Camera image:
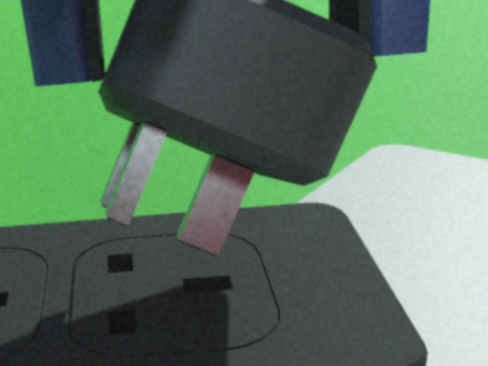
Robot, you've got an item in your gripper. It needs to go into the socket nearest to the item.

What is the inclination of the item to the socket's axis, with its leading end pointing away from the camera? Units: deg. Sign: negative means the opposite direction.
-23
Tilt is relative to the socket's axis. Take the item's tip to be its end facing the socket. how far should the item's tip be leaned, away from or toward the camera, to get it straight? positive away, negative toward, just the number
+23°
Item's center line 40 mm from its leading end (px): (246, 27)
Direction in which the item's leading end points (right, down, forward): [-0.38, 0.92, 0.14]
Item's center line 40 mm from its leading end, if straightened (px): (144, 12)
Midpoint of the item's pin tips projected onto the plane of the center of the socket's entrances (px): (162, 292)
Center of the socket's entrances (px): (169, 286)
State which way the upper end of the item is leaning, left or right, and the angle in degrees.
Right, 26 degrees
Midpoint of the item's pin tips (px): (159, 233)
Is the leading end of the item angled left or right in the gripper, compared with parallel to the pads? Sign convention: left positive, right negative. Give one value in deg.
+27
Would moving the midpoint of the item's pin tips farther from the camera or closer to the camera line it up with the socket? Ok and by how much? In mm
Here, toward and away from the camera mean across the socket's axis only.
Farther, 2.1 mm
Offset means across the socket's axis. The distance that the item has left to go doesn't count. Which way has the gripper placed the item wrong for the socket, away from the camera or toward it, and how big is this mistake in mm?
Toward the camera, 2.1 mm.
